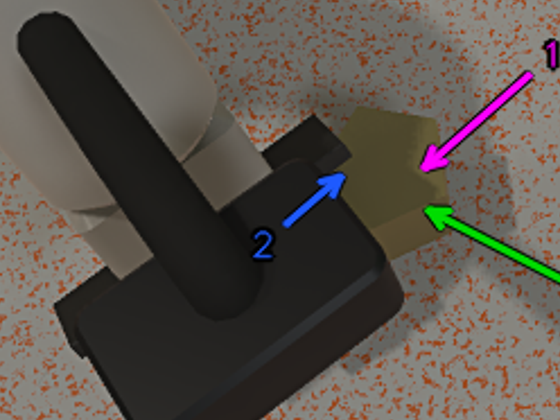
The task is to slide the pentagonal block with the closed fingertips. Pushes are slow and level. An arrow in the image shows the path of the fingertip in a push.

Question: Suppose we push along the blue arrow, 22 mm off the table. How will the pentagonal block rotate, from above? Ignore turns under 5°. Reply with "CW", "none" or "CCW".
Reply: CW
